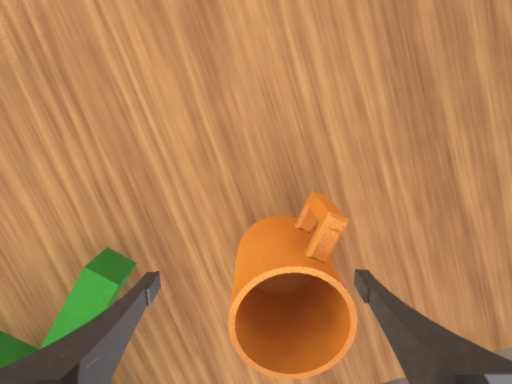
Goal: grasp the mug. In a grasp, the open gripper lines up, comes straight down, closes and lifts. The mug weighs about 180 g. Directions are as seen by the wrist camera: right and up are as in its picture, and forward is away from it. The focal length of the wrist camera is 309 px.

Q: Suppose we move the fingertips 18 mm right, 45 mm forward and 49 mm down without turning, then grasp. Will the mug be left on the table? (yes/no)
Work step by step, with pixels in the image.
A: Open fingertips: (210, 335) and (360, 333)
Their height above the table: 55 mm
Way in: clear.
The fingers overlap it by 30 mm from their tips.
They meet a corner or a slope.
That's too steep for friction to hold.
Answer: yes
